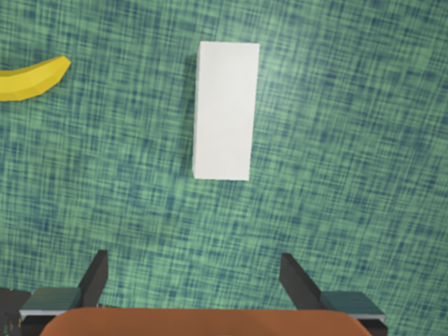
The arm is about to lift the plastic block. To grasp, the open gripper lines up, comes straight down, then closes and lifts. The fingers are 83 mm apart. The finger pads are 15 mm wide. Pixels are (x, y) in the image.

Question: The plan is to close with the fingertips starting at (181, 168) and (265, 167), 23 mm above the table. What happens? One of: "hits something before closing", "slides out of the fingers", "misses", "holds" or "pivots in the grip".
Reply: holds
